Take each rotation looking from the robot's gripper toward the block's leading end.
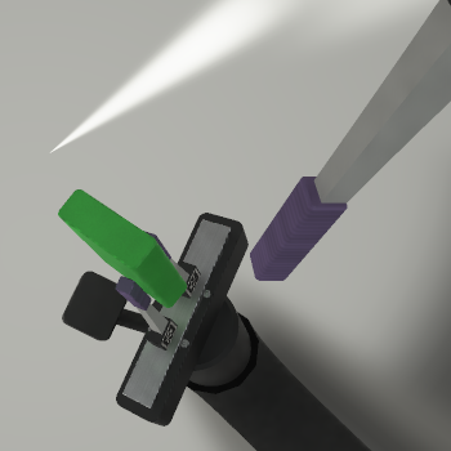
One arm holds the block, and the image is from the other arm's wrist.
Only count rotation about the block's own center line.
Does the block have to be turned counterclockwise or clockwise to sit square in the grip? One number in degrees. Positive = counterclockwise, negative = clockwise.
-15
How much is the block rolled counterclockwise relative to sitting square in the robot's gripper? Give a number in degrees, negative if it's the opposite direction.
15
